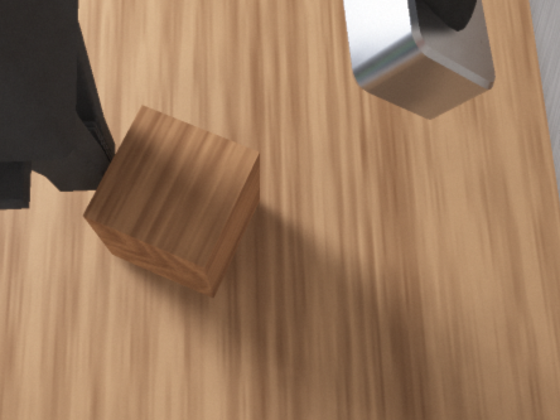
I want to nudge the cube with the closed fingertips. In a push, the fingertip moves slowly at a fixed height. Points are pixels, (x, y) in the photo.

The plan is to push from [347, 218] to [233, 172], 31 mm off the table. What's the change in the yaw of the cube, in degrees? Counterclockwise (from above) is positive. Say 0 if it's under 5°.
28
